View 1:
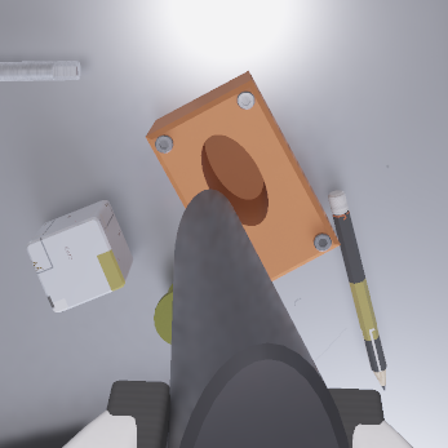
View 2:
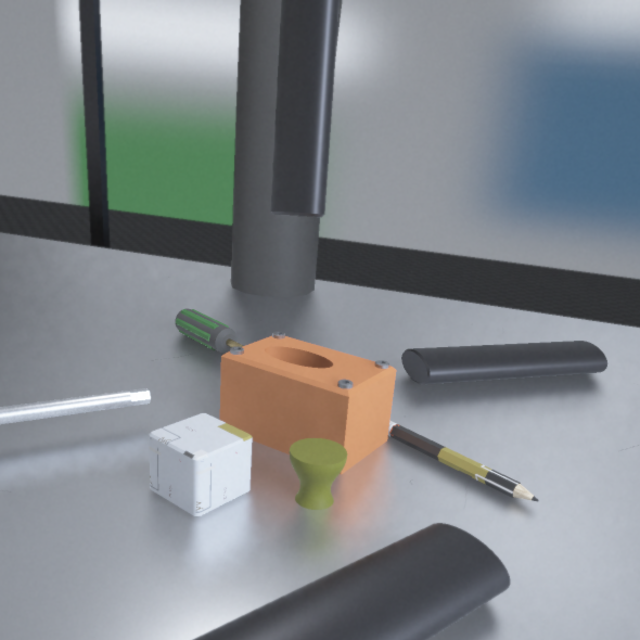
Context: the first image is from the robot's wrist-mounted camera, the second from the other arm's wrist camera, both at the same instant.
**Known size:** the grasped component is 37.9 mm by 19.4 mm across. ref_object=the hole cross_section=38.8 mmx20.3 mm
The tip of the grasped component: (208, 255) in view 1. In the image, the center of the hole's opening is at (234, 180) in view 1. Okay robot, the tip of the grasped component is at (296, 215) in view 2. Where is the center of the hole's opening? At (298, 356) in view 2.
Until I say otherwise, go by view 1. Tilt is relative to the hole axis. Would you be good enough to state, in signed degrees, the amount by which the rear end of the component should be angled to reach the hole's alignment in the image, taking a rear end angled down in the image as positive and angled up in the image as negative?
+8°

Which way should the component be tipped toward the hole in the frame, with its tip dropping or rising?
rising

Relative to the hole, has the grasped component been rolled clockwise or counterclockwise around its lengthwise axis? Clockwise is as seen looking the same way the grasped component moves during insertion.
clockwise

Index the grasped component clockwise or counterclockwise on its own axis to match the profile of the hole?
counterclockwise

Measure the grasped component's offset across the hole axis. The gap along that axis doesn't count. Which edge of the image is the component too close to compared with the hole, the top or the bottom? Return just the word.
bottom

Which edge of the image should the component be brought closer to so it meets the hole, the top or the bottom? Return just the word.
top

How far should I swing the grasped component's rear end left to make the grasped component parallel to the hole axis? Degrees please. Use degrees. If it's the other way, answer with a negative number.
4
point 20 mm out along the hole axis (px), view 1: (235, 194)
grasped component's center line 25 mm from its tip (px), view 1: (212, 276)
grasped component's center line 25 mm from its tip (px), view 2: (300, 156)
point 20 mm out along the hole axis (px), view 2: (301, 317)
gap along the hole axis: 69.1 mm
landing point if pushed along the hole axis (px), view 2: (287, 361)
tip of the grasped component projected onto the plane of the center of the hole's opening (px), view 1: (213, 192)

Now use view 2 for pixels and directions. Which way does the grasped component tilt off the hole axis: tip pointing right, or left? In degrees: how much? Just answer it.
0°

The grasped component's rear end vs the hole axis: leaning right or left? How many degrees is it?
0°

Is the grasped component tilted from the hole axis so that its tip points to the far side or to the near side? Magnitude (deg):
near side, 9°

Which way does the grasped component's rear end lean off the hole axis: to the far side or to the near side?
far side

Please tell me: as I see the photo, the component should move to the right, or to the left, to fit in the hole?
To the right

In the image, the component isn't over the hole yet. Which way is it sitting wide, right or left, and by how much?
Left, 5.0 mm
